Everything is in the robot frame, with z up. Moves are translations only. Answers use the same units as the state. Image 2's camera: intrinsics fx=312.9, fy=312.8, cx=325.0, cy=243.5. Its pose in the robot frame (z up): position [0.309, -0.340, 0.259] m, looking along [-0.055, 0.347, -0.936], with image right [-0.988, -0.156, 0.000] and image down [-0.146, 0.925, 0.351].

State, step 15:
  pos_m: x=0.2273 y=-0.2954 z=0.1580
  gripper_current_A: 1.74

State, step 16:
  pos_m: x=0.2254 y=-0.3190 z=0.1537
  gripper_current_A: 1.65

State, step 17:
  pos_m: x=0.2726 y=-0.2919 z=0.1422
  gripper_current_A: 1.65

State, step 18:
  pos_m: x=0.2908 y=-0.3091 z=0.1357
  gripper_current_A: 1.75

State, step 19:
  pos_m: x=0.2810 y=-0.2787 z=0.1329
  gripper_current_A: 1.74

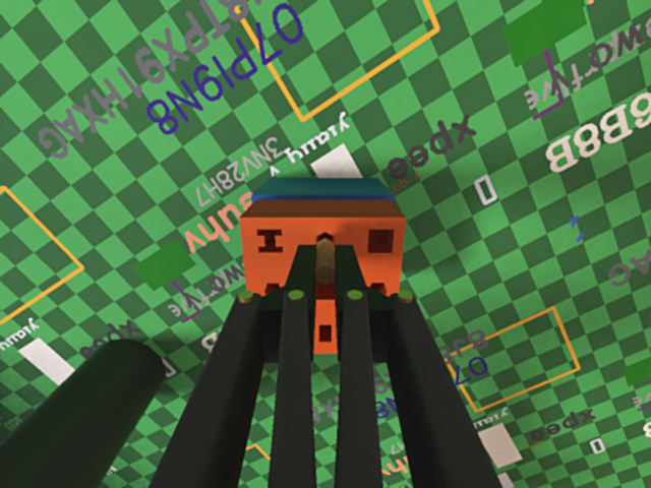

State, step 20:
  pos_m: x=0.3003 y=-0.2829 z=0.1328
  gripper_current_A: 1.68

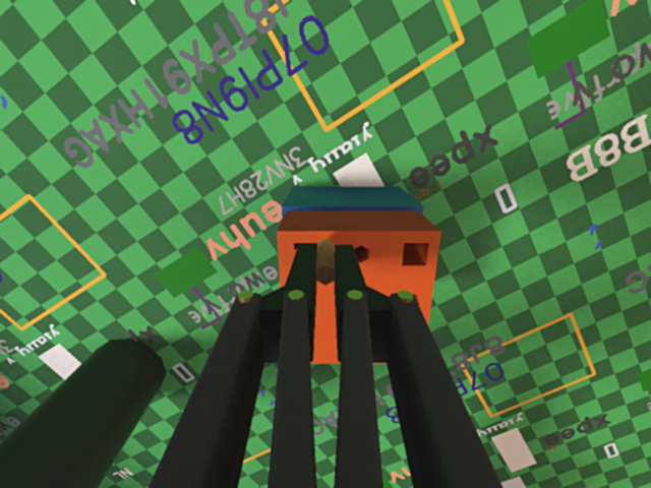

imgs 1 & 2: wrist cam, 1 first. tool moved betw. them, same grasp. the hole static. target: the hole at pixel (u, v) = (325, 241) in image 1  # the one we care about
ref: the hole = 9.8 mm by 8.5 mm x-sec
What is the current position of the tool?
x=0.3003 y=-0.2829 z=0.1328

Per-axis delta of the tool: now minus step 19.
x=0.0193 y=-0.0042 z=-0.0001

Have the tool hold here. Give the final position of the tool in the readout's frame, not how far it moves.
x=0.3003 y=-0.2829 z=0.1328
